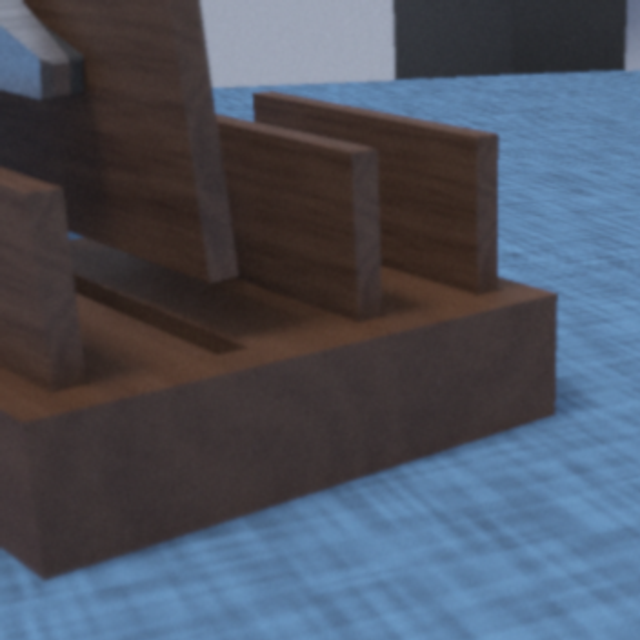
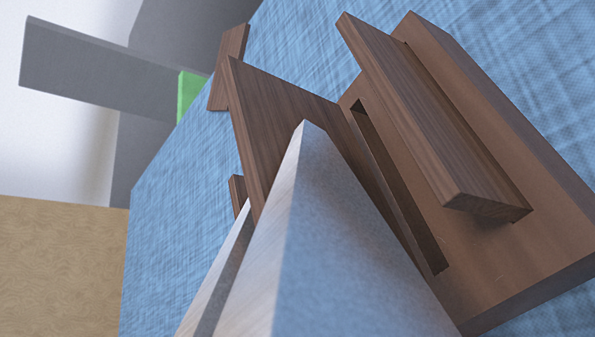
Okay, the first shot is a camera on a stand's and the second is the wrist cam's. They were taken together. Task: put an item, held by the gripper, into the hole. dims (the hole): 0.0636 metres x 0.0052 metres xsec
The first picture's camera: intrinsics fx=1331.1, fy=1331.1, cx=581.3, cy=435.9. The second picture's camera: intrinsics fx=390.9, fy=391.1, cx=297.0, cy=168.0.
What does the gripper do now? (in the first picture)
Tilt the item's rear end 4° right, pivoting on its leading end. Move the item 5 mm closer to the camera. Then push it straight in.
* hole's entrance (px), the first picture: (121, 302)
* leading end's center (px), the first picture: (113, 240)
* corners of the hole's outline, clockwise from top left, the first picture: (15, 266), (45, 261), (250, 347), (217, 354)
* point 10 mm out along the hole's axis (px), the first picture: (115, 238)
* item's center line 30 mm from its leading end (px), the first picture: (77, 38)
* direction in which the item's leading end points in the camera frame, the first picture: [0.03, 0.91, 0.41]
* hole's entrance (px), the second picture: (390, 173)
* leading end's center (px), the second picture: (370, 183)
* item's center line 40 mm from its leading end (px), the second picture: (249, 145)
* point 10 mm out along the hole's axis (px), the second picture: (365, 167)
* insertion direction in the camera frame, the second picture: [0.81, 0.18, 0.55]
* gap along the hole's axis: 9 mm
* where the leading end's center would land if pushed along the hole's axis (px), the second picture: (391, 188)
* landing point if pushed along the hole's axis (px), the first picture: (119, 295)
